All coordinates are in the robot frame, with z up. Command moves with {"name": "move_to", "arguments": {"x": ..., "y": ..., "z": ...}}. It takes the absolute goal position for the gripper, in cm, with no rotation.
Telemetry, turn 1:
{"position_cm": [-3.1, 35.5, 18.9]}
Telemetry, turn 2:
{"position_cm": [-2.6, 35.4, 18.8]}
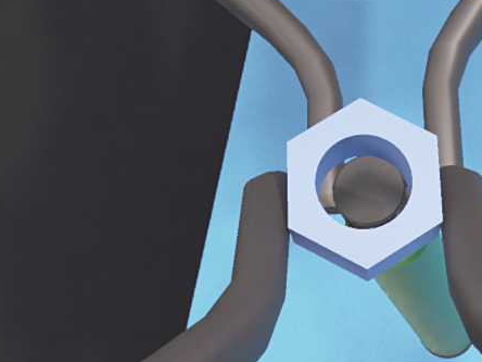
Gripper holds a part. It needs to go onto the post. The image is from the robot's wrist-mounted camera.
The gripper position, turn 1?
[-3.1, 35.5, 18.9]
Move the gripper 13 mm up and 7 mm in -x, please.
{"name": "move_to", "arguments": {"x": -3.3, "y": 35.4, "z": 20.1}}
